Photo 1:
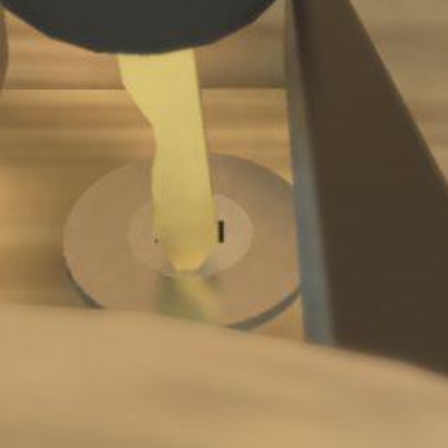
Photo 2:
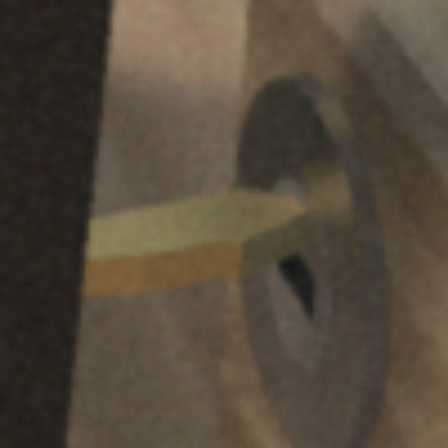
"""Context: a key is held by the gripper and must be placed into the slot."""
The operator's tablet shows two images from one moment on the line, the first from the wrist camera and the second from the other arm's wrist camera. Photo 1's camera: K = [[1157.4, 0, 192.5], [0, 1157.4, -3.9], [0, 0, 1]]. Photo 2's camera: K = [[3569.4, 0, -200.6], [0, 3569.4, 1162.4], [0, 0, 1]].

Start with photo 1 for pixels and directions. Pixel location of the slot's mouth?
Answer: [190, 232]
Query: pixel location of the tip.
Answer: [187, 259]
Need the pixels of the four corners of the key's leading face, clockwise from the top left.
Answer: [178, 249], [197, 248], [197, 269], [177, 270]
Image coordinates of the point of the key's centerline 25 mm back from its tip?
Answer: [155, 42]
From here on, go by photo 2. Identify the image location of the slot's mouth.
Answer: [297, 274]
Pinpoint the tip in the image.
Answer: [299, 222]
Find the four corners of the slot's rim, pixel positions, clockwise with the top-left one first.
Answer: [281, 226], [316, 279], [313, 322], [278, 269]
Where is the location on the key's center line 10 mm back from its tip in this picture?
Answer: [156, 253]
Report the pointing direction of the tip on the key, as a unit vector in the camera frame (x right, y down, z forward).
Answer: [0.94, -0.25, 0.21]
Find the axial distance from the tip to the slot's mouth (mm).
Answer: 0 mm
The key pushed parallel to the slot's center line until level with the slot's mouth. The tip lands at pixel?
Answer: [302, 222]
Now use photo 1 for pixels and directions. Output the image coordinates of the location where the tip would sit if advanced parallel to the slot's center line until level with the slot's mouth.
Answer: [187, 260]
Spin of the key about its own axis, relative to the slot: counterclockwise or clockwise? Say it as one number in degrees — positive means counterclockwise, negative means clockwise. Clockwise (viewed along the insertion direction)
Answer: 0
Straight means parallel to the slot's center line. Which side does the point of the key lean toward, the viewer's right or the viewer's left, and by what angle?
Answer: The viewer's right, 5°
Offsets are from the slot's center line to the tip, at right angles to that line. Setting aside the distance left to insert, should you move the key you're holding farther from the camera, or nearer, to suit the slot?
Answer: Farther
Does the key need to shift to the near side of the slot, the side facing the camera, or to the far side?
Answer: far
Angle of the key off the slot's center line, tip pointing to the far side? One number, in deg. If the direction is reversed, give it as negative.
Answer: 0
